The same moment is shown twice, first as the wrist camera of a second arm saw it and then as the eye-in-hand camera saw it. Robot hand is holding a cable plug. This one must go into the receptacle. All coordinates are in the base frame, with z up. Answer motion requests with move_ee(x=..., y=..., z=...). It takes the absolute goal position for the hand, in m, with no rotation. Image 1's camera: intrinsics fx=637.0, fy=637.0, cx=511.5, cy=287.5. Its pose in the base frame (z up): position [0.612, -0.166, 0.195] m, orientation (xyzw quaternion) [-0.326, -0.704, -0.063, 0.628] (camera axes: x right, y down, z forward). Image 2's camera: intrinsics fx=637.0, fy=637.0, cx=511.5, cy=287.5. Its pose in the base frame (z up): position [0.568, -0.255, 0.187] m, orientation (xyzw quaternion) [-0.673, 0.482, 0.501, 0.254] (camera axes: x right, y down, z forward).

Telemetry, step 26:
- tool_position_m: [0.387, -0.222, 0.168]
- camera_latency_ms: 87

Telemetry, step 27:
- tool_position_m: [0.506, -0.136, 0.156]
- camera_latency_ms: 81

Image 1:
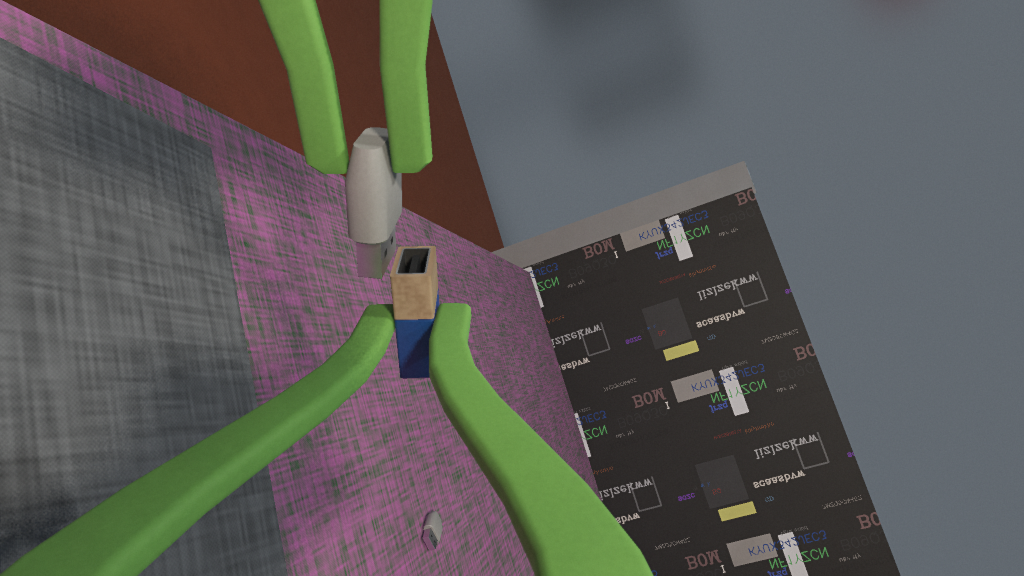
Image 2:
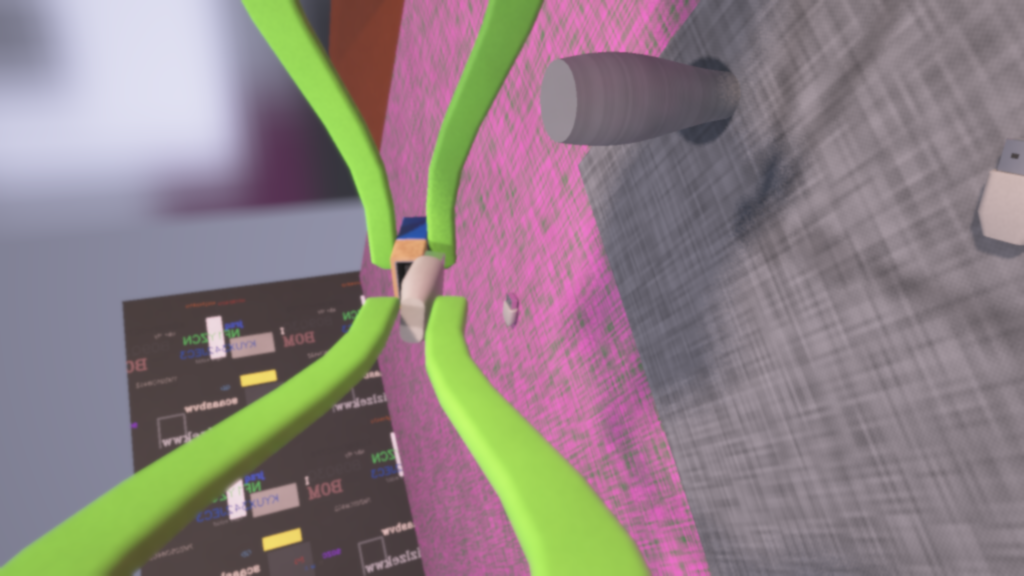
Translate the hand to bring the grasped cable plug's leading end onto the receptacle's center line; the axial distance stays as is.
move_ee(x=0.502, y=-0.133, z=0.162)
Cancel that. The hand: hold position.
move_ee(x=0.506, y=-0.136, z=0.156)
